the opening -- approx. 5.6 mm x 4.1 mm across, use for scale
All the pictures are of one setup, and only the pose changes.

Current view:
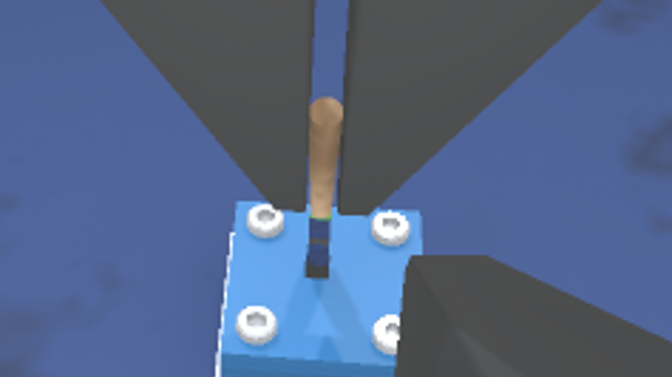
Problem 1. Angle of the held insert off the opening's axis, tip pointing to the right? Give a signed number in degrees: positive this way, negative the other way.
0
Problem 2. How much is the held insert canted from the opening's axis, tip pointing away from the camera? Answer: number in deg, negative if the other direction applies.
0
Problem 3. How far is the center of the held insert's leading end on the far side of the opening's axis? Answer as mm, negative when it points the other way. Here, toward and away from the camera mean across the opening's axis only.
0.0
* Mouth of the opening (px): (317, 266)
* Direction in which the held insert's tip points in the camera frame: [0.05, 0.77, 0.64]
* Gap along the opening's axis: 2.8 mm

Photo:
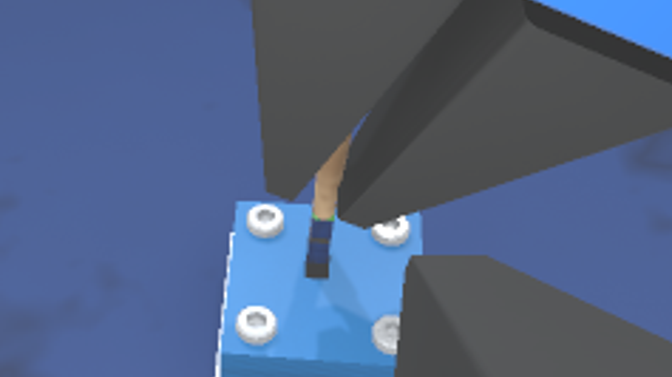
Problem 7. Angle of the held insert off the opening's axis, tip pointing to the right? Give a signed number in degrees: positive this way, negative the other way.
-4
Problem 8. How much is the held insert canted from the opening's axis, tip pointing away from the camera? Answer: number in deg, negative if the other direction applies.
+3
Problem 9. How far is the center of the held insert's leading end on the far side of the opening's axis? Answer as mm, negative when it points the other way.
+2.9
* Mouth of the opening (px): (317, 266)
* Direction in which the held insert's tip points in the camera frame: [-0.01, 0.73, 0.68]
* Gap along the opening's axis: 0.4 mm

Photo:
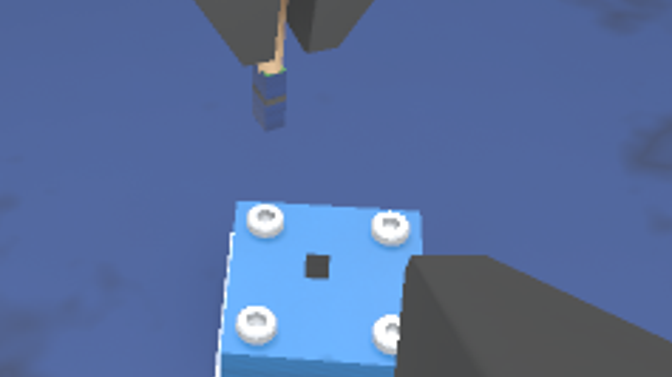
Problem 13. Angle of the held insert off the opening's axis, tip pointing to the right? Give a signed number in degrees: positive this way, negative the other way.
0
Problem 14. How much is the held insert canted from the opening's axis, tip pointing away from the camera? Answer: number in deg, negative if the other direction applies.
0
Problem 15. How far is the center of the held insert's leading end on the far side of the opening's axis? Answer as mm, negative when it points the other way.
+3.8
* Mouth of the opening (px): (317, 266)
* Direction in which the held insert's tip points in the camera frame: [0.05, 0.77, 0.64]
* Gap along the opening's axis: 29.5 mm

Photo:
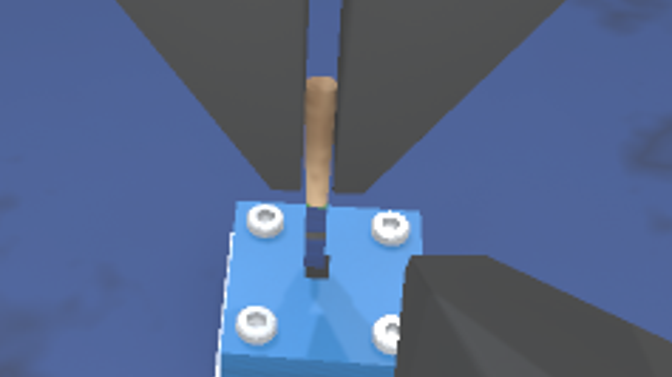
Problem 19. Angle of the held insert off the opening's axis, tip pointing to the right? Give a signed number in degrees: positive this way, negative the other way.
+1
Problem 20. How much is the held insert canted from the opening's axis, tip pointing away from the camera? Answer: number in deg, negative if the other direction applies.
-17
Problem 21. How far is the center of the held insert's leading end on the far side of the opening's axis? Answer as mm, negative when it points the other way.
-1.2
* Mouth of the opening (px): (317, 266)
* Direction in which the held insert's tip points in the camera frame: [0.02, 0.92, 0.39]
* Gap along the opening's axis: 3.0 mm

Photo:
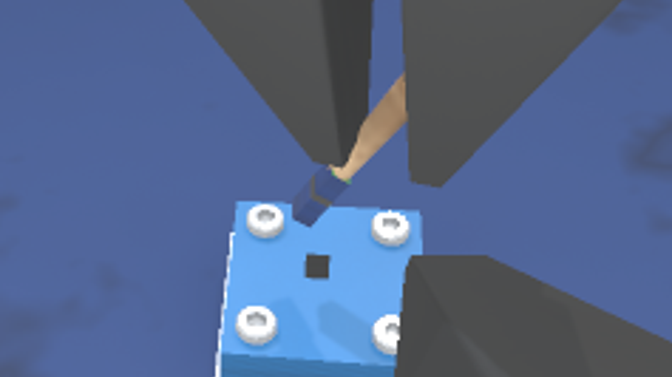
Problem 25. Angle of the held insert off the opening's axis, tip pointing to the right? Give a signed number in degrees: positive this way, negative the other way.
-32
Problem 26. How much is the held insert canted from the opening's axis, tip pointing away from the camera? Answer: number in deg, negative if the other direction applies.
-6
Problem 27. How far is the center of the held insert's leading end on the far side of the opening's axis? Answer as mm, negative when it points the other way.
+0.1
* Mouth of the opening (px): (317, 266)
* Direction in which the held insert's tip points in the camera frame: [-0.49, 0.68, 0.55]
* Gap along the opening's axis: 12.6 mm
